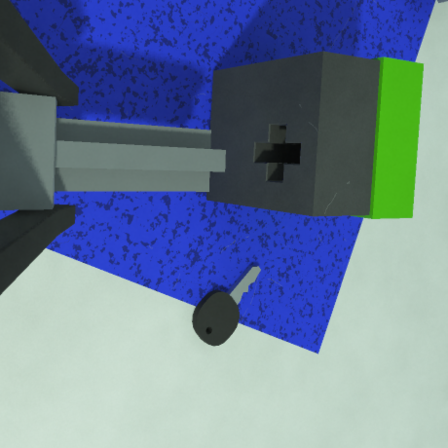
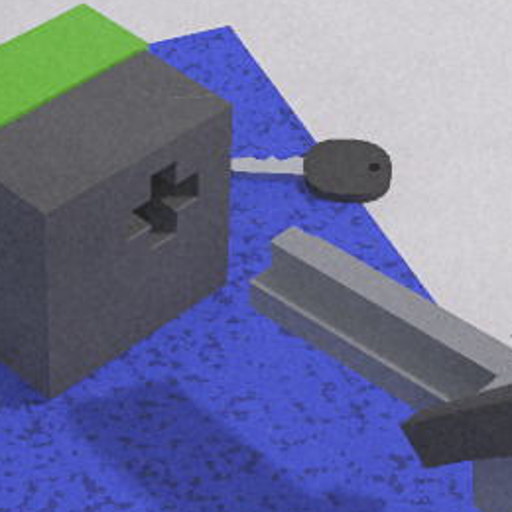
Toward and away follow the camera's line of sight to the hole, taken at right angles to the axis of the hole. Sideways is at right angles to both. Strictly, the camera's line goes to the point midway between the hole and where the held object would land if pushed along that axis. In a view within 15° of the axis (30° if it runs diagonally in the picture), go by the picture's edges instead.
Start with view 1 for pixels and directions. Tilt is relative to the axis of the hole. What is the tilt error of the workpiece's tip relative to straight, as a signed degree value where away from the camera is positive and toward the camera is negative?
+4.1°

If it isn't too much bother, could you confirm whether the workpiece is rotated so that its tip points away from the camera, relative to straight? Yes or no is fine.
Yes

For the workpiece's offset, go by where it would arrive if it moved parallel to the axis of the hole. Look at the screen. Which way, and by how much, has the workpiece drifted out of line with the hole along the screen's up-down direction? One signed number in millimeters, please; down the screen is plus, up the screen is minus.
+4.6 mm

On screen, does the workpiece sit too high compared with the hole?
No
